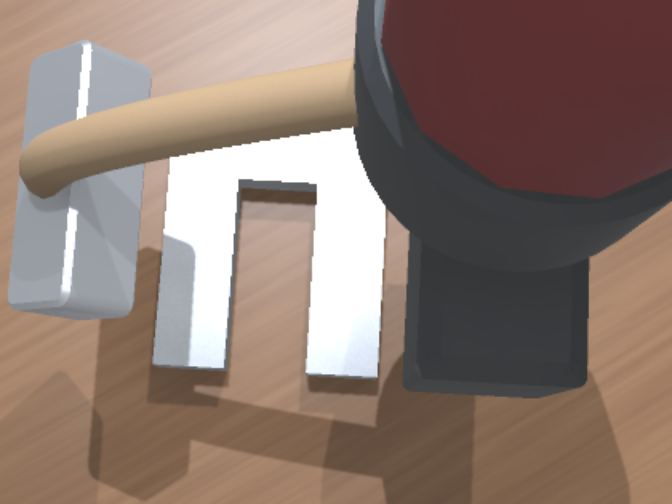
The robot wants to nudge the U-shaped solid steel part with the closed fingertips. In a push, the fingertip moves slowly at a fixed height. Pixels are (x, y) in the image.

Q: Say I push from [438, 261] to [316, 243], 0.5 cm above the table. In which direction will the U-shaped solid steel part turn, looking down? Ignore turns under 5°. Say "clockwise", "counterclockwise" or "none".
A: none
